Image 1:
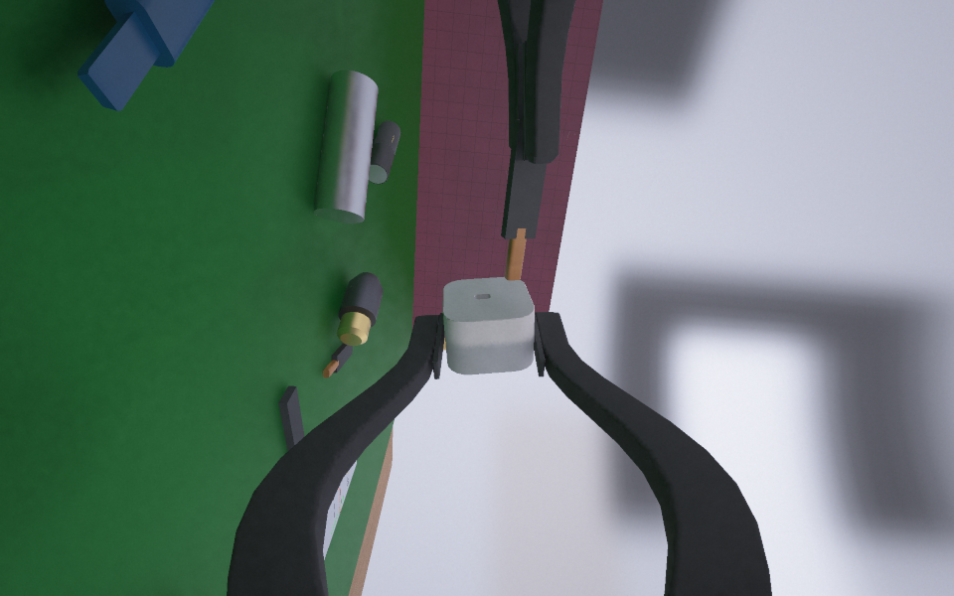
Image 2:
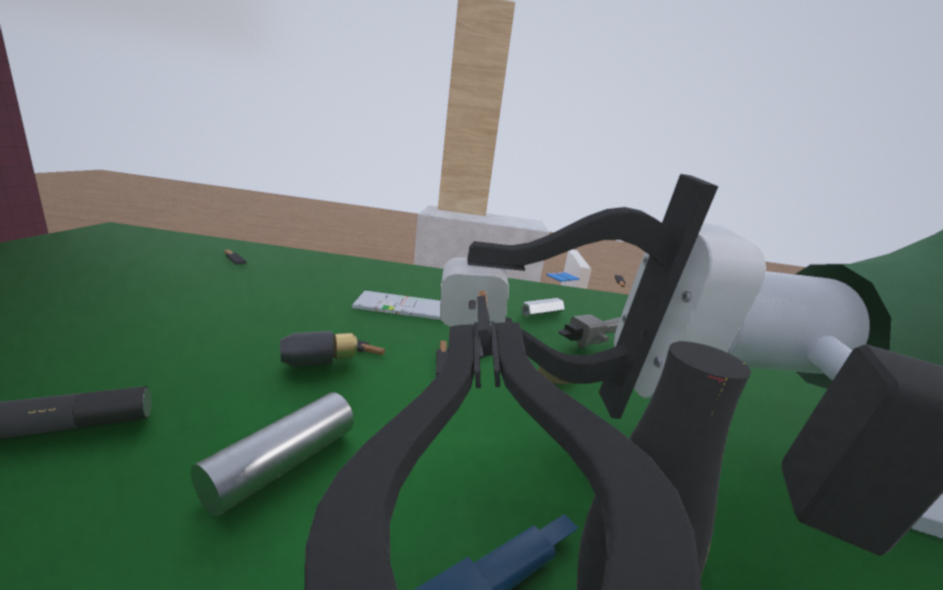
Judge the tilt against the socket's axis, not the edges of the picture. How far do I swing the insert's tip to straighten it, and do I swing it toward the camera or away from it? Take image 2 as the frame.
7.5°, toward the camera

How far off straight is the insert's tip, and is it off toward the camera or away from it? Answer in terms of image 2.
7.5°, away from the camera

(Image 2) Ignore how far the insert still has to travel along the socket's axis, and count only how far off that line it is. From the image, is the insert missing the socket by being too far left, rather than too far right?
No

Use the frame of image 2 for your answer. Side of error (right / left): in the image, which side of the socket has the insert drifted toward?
Right

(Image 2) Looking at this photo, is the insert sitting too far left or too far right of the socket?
It's sitting too far right.

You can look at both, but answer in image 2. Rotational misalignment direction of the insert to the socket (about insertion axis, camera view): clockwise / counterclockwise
counterclockwise

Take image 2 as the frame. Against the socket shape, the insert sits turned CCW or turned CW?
CCW

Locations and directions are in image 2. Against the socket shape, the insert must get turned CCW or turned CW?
CW

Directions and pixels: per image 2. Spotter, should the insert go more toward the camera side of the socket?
No

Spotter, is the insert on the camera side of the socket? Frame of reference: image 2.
Yes

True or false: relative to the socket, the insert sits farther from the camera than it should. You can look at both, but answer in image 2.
False
